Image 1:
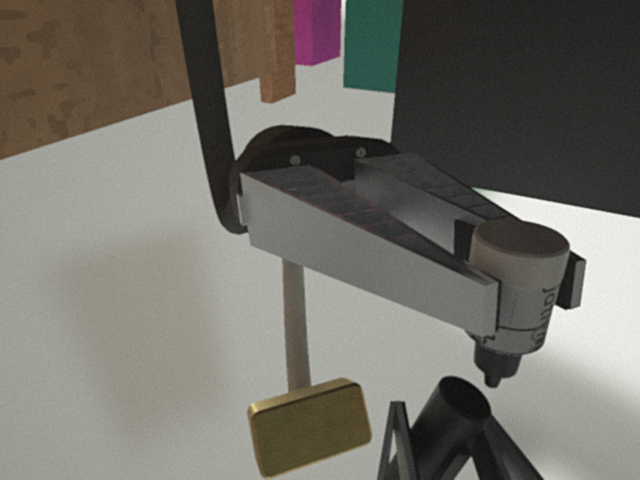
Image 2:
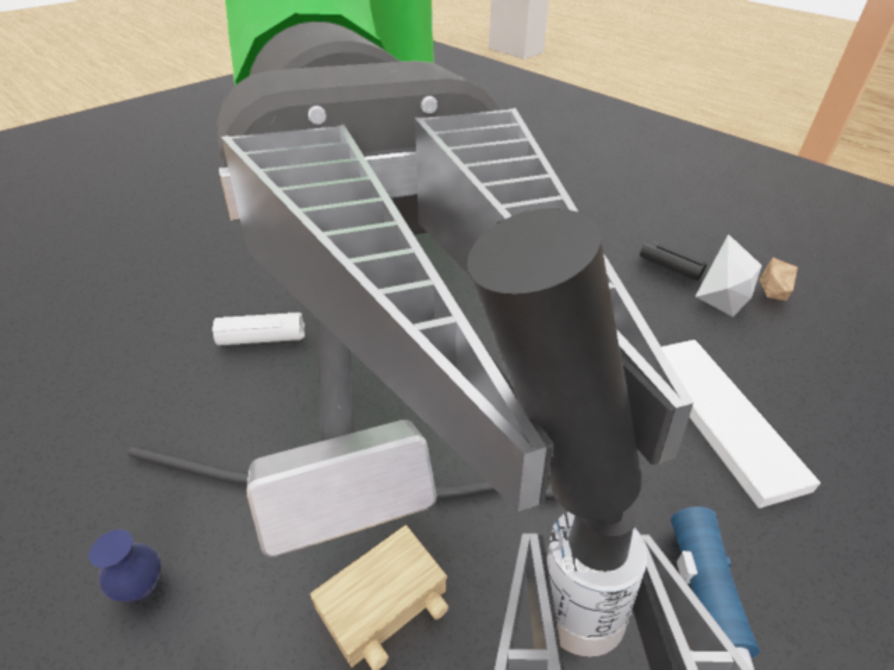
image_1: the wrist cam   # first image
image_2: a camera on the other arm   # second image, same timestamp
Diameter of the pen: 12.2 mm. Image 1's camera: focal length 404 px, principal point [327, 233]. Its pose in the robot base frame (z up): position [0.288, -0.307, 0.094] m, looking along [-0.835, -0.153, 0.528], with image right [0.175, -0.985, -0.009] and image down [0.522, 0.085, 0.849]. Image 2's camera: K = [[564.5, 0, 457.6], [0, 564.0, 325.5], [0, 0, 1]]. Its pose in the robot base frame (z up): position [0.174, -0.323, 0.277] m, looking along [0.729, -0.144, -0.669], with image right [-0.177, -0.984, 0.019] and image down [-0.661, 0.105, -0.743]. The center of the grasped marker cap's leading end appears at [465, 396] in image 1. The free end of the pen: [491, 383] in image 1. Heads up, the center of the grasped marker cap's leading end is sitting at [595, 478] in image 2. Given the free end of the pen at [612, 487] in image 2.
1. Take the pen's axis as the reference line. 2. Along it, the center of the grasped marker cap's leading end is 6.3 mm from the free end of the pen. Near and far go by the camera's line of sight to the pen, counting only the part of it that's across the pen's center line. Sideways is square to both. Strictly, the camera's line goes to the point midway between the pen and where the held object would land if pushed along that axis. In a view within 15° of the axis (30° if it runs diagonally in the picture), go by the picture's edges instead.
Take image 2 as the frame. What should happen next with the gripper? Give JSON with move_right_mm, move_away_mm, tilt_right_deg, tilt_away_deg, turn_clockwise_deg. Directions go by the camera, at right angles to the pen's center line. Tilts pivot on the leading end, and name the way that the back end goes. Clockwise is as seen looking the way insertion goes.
{"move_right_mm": 3.2, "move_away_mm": 5.0, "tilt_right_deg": 14, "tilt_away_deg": 14, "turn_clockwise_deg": 0}
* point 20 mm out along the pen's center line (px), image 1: [481, 435]
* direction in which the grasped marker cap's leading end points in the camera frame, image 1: [0.31, -0.85, -0.42]
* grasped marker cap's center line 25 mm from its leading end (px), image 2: [570, 388]
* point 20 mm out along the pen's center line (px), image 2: [632, 407]
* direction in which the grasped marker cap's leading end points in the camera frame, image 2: [0.30, 0.70, 0.65]
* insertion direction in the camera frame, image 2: [-0.01, 0.82, 0.57]
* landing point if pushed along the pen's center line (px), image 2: [590, 502]
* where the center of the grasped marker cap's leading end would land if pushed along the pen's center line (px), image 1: [468, 379]
